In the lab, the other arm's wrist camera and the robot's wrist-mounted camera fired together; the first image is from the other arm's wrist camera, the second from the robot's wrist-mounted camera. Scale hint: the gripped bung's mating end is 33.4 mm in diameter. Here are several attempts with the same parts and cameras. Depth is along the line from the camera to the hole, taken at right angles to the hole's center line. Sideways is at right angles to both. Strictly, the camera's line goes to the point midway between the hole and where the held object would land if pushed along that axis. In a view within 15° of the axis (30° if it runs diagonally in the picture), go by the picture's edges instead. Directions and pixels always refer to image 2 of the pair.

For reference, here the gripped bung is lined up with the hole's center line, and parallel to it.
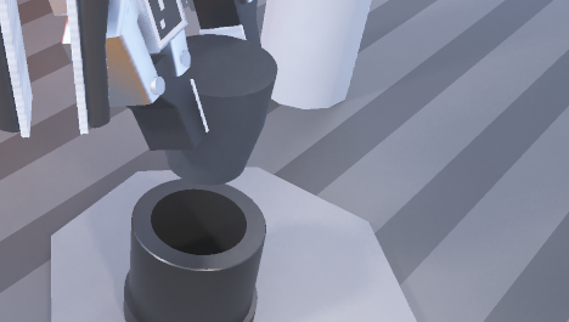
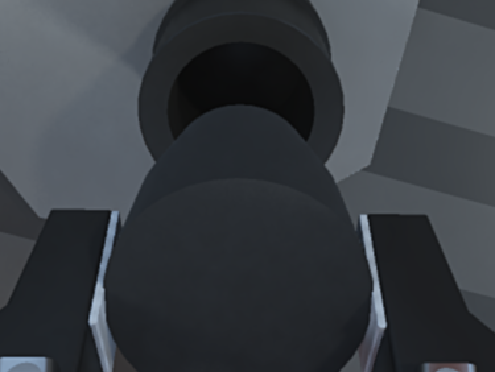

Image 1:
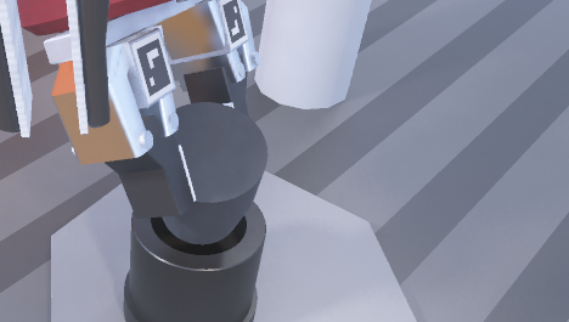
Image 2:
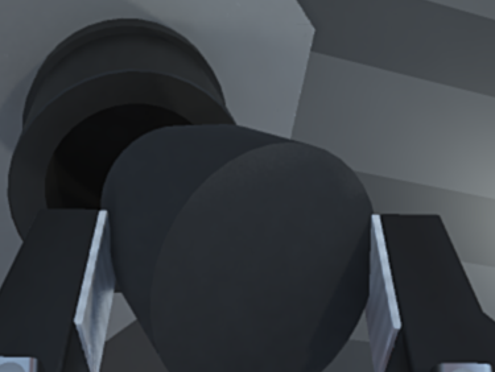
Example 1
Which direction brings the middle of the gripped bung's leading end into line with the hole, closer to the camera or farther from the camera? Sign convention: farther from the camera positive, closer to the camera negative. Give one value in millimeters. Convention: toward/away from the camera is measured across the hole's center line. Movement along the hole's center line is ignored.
1.6

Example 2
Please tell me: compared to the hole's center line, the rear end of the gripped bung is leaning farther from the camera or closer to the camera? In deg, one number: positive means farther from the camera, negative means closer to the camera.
-4

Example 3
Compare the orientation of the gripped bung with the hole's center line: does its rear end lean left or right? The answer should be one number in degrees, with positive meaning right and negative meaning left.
18
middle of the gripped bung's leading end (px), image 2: [170, 195]
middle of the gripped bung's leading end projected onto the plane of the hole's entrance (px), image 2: [164, 171]
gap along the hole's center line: 11.0 mm

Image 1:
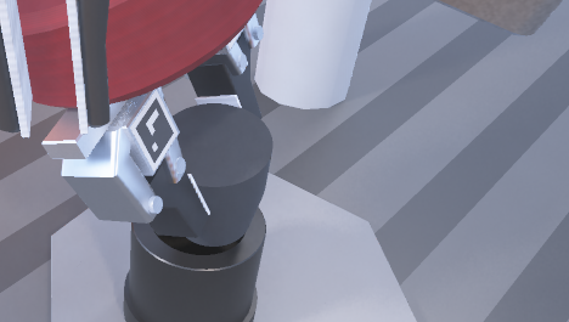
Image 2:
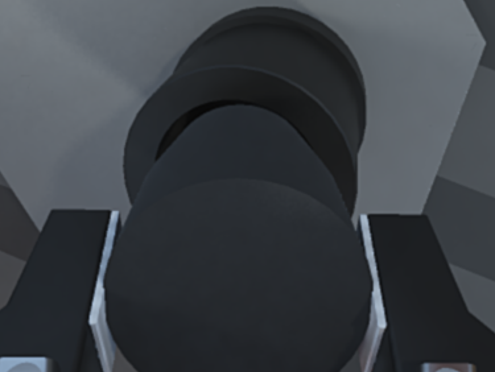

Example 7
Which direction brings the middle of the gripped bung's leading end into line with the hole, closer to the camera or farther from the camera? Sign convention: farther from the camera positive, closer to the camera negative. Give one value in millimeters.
5.8

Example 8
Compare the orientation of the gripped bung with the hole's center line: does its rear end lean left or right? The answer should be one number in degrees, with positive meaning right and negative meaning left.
10
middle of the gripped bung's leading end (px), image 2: [240, 169]
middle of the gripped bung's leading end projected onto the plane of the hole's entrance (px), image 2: [246, 155]
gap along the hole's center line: 6.2 mm

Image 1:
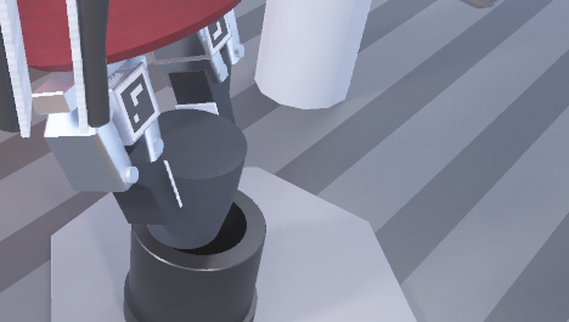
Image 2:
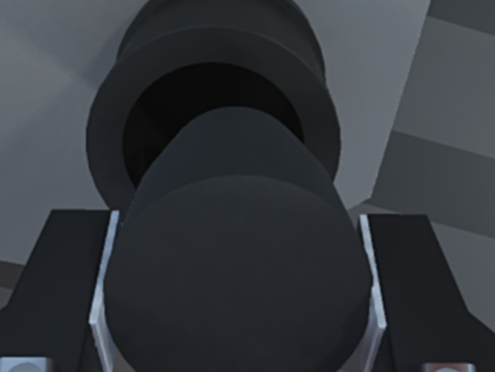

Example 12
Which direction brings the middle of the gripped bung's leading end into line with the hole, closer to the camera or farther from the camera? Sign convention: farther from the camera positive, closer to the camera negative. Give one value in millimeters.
-4.1

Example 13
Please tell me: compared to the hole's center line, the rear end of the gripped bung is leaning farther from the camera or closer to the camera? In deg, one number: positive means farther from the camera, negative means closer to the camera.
-1

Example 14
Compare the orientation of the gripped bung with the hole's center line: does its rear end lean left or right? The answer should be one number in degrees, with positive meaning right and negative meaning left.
1
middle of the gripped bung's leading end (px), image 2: [234, 171]
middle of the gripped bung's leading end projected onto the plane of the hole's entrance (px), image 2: [234, 170]
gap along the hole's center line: 0.6 mm

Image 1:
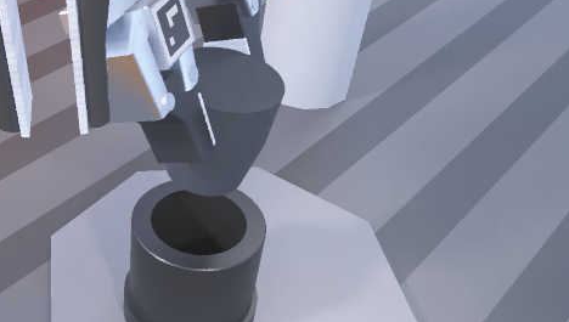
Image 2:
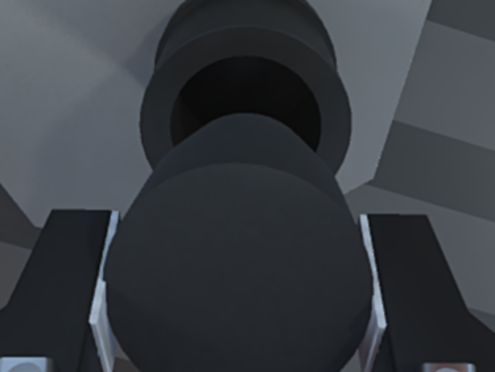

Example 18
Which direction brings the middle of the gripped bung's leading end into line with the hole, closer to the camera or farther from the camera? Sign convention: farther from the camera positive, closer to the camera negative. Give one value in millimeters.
-0.2

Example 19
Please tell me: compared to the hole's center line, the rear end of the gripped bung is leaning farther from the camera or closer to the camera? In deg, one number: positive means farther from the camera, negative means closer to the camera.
-5

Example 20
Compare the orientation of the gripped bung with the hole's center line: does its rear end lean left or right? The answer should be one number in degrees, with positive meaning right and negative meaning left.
-2
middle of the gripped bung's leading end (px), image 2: [245, 179]
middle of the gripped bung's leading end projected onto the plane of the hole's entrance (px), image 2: [245, 128]
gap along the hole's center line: 23.1 mm
